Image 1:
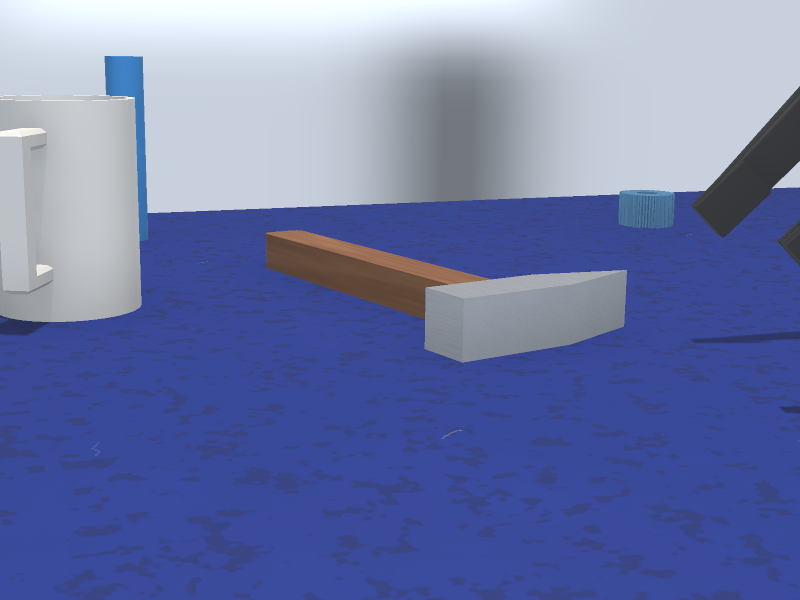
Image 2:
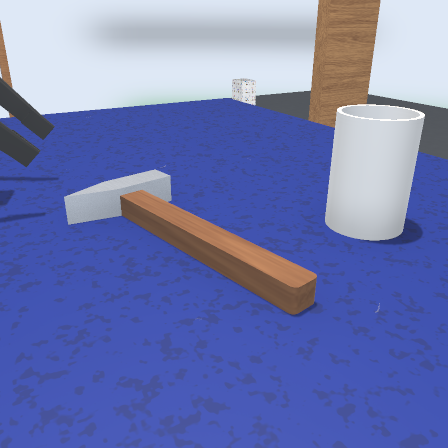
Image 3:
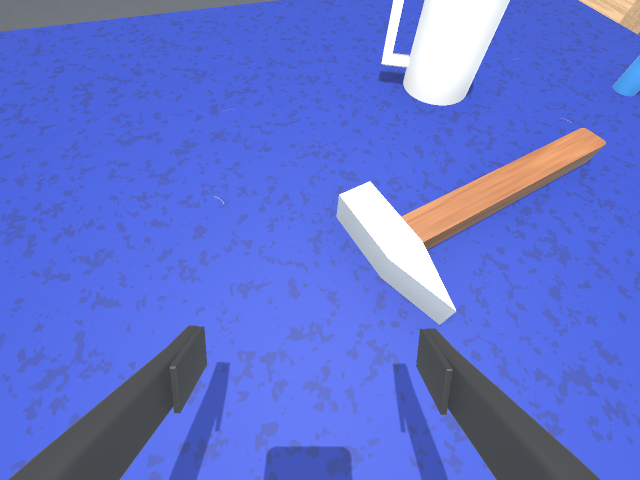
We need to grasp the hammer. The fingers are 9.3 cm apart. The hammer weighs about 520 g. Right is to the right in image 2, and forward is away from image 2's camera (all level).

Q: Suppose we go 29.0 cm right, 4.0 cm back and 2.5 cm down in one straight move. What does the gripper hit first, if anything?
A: The mug
